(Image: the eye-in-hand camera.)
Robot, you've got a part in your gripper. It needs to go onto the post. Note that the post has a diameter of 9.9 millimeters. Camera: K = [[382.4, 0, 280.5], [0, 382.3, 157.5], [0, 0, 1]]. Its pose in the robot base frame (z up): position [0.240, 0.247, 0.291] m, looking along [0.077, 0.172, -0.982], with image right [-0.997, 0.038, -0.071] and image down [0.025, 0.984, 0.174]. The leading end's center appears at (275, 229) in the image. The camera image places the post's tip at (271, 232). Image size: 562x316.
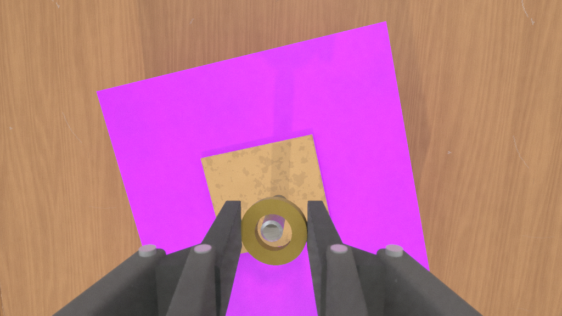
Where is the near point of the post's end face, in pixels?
(273, 224)

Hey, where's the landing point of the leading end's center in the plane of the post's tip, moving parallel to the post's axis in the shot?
(276, 223)

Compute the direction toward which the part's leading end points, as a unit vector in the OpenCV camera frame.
[0.18, -0.12, 0.98]

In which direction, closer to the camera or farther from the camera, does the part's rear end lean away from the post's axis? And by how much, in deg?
Closer, 1.4°

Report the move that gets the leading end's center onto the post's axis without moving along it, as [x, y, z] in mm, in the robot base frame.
[2.6, 4.1, 0.0]

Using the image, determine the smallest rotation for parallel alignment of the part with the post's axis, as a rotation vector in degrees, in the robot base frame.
[-3, -6, 0]

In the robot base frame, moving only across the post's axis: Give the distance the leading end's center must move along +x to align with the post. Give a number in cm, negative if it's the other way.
0.26

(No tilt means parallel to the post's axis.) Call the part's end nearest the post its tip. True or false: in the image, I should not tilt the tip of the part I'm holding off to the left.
False

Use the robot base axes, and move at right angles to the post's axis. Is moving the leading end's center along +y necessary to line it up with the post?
Yes

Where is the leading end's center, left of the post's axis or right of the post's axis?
Right

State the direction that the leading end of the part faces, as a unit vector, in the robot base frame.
[-0.11, 0.06, -0.99]

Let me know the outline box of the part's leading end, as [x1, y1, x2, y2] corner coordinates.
[243, 196, 308, 261]

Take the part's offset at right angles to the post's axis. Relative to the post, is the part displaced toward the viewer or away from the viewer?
Toward the viewer

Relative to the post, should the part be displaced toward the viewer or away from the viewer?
Away from the viewer

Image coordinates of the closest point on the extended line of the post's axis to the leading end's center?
(269, 238)

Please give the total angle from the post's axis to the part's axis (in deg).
7.2°
